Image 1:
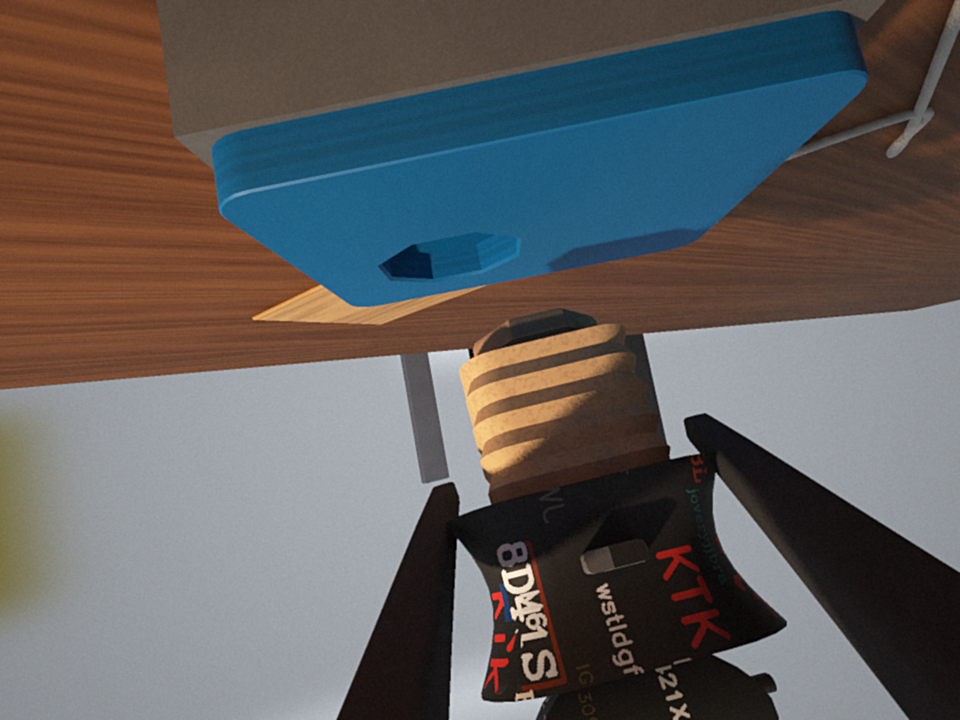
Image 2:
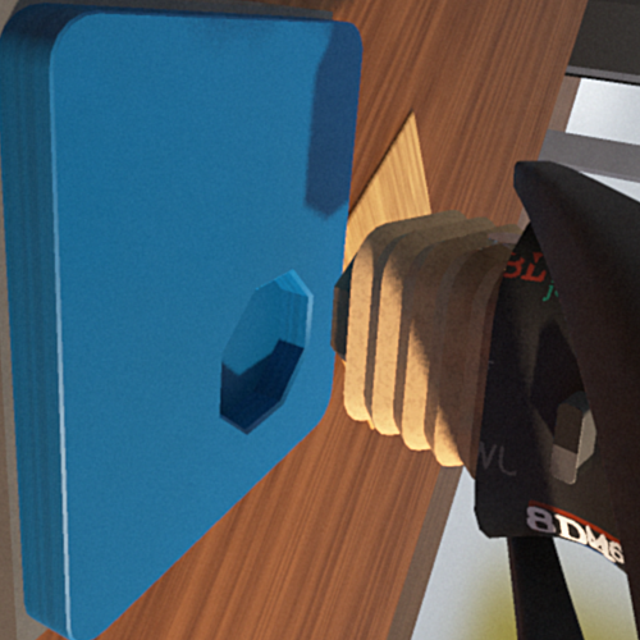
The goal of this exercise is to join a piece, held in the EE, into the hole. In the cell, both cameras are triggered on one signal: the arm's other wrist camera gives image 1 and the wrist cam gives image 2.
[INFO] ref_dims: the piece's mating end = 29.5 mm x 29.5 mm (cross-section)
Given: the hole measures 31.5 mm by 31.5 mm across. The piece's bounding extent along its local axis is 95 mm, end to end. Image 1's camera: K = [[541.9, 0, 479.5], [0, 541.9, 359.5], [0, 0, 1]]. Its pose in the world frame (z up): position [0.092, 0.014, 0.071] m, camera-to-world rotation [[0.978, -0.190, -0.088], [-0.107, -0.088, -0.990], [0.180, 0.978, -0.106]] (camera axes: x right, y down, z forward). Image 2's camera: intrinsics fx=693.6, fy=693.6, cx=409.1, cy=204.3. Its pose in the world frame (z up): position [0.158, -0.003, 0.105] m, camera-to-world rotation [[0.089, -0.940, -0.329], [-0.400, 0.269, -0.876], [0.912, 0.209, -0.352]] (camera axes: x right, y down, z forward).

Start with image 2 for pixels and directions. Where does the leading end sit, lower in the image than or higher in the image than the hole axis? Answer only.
Higher

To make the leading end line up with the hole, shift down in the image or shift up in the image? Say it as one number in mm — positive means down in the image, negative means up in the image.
16.6

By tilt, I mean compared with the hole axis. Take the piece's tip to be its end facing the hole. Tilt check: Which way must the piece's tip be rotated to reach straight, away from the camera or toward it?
The tip must be rotated 16° toward the camera.

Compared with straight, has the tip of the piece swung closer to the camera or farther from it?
farther

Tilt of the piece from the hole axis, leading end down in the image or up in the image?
Up

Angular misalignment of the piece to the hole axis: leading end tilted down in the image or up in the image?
Up
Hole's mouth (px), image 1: (452, 260)
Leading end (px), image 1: (532, 339)
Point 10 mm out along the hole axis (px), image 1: (459, 301)
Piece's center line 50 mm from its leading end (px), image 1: (595, 550)
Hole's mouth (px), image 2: (270, 351)
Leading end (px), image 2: (381, 299)
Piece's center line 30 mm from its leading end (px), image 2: (509, 346)
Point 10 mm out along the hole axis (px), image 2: (311, 364)
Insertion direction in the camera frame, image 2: [-0.91, -0.21, 0.35]
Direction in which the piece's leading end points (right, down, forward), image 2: [-0.78, -0.19, 0.60]
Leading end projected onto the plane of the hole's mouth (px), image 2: (291, 273)
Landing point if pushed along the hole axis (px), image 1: (515, 255)
